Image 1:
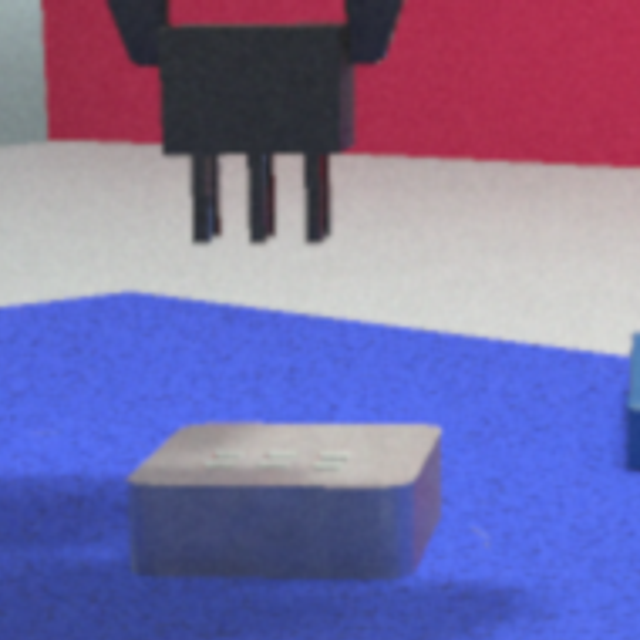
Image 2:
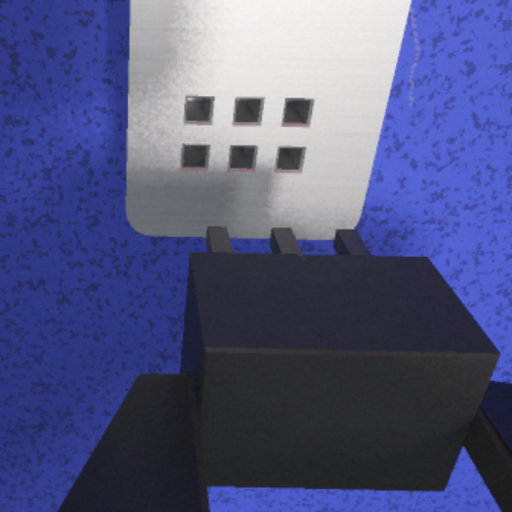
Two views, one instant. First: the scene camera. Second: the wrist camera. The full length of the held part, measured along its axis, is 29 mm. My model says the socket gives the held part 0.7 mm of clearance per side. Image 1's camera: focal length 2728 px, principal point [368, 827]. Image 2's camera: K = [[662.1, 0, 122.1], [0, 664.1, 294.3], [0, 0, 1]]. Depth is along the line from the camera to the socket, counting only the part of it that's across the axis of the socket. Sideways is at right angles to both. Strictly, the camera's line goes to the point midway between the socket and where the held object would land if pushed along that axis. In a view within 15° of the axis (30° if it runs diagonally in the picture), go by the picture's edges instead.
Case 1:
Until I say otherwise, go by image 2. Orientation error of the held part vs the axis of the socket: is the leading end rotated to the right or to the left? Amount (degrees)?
0°
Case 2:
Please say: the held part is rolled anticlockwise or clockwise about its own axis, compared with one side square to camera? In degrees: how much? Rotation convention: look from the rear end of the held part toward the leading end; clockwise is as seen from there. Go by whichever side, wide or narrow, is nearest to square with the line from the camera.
25° clockwise
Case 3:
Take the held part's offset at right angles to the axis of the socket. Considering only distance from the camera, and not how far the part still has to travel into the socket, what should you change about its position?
Move it closer to the camera
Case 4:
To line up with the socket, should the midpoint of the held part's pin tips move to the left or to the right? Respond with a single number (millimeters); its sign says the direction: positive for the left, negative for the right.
-2.6
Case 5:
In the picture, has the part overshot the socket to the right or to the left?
It has overshot to the left.
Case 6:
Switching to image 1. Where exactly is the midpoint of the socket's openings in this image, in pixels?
[275, 460]
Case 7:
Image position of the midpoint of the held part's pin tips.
[263, 239]
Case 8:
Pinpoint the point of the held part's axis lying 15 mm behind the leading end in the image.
[260, 131]
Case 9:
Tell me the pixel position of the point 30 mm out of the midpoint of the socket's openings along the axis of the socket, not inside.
[270, 254]
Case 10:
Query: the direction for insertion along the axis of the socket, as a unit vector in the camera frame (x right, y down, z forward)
[0.01, 0.95, 0.31]
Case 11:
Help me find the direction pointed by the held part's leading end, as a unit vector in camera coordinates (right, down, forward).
[0.01, 0.95, 0.31]
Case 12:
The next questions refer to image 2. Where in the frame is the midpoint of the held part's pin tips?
[275, 264]
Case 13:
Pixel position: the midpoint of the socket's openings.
[245, 135]
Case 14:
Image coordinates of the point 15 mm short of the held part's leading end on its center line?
[300, 333]
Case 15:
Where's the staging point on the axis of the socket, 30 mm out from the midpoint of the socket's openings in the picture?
[279, 216]
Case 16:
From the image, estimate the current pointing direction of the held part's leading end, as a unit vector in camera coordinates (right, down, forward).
[0.01, -0.54, 0.84]
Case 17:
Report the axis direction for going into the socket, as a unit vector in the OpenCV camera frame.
[0.01, -0.54, 0.84]
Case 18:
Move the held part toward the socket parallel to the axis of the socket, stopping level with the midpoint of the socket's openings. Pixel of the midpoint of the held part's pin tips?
[240, 167]
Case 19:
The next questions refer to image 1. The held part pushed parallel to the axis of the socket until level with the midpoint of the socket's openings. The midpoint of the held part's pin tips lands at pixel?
[268, 467]
